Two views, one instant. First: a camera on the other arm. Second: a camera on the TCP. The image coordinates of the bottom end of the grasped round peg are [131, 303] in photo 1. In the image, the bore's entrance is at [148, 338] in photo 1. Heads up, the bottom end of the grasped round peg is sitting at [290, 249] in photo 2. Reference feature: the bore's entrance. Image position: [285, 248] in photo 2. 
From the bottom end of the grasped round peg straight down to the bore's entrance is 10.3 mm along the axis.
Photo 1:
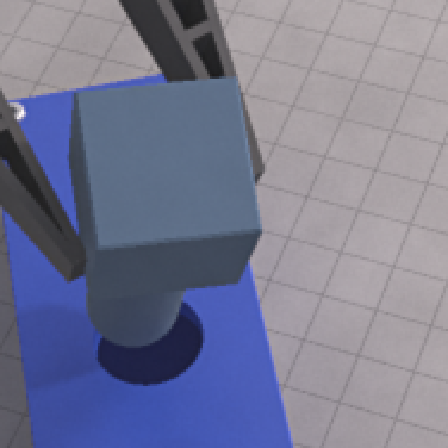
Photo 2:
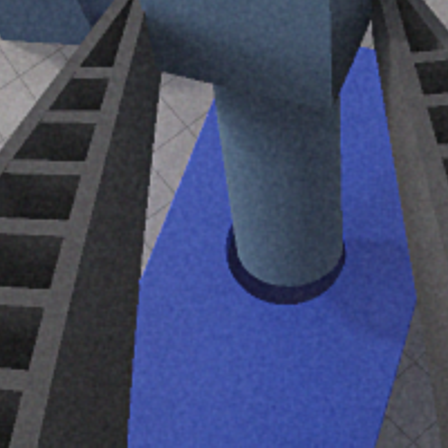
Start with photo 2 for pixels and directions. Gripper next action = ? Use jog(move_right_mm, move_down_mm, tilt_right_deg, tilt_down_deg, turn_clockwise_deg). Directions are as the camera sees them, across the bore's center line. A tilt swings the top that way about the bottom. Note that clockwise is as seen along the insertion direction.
jog(-1.4, -3.0, 1, 21, 0)
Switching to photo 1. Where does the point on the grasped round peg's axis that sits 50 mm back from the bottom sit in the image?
[150, 229]
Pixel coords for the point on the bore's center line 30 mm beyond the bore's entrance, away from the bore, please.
[133, 256]
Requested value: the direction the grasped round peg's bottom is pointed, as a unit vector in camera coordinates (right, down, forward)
[-0.12, 0.23, 0.97]
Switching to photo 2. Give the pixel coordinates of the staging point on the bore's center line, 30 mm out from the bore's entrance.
[277, 204]
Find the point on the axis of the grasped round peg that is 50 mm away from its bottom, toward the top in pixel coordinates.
[274, 57]
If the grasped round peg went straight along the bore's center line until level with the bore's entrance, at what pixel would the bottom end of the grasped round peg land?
[292, 262]
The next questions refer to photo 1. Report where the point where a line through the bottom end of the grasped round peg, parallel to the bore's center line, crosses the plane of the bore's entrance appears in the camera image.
[136, 330]
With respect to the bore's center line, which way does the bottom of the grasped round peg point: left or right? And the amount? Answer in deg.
left, 7°
